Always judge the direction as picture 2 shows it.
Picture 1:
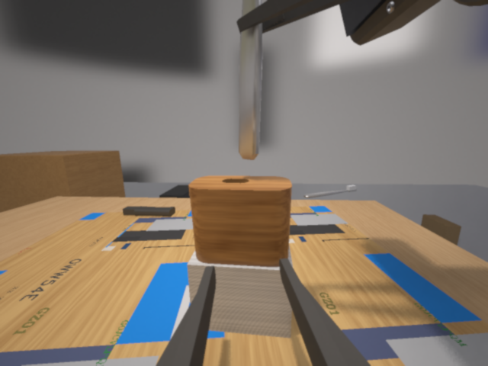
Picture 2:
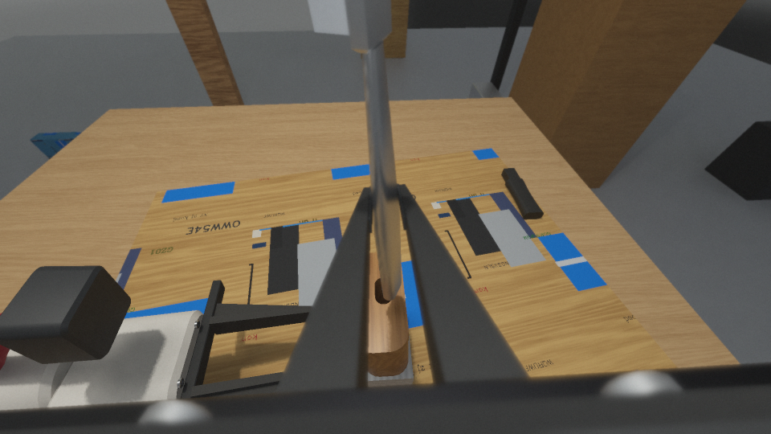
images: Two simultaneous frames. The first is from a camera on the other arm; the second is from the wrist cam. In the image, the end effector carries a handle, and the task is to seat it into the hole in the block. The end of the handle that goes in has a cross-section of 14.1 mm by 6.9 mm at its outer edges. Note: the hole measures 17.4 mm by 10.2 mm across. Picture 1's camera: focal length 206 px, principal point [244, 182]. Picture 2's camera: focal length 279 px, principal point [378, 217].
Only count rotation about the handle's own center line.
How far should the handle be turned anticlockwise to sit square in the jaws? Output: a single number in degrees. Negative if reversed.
29
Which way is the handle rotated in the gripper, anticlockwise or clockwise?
Clockwise
